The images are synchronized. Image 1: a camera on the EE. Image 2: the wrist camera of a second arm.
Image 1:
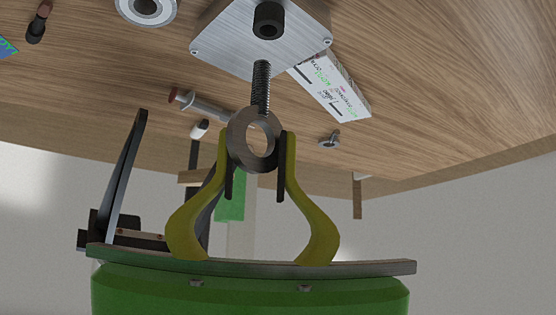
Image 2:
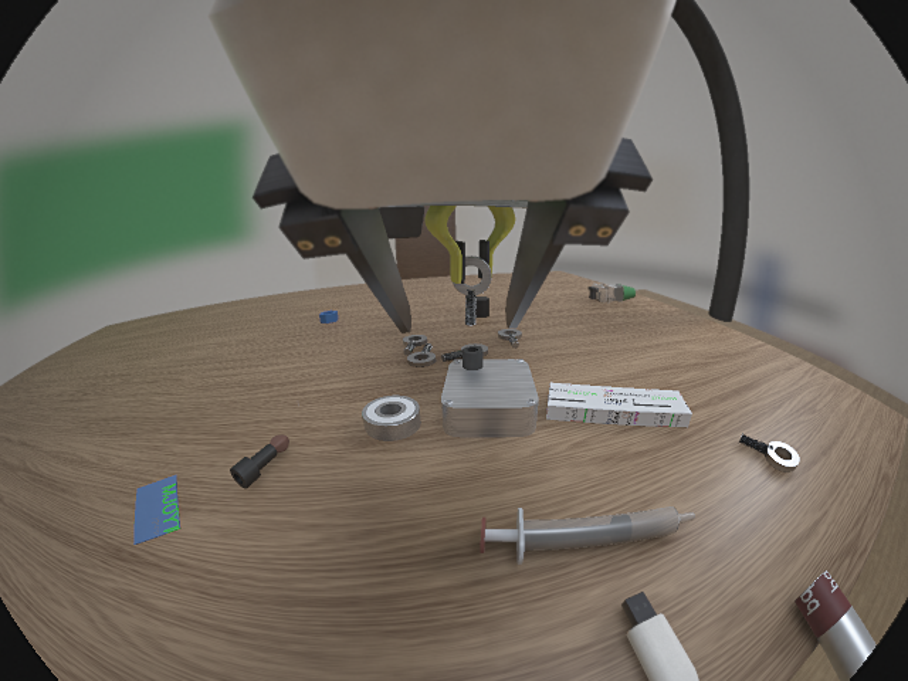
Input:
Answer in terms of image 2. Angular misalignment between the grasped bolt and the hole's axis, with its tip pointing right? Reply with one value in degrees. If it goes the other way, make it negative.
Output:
-3

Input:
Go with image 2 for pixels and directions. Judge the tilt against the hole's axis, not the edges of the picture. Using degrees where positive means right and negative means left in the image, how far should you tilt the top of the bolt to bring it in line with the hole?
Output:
-3°

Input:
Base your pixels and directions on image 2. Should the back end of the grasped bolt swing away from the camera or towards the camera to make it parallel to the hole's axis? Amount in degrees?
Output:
4° away
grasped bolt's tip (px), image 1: [262, 63]
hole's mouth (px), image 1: [268, 30]
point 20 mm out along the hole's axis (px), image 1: [265, 63]
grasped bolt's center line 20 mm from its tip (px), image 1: [259, 104]
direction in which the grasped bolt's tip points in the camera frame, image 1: [0.04, -0.98, 0.21]
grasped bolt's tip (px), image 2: [470, 323]
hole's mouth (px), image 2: [472, 349]
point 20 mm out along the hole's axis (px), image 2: [471, 323]
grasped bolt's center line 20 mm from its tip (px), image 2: [471, 296]
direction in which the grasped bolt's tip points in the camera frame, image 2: [-0.01, 0.91, 0.40]
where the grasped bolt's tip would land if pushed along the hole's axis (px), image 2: [470, 350]
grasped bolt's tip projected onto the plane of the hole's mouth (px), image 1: [265, 30]
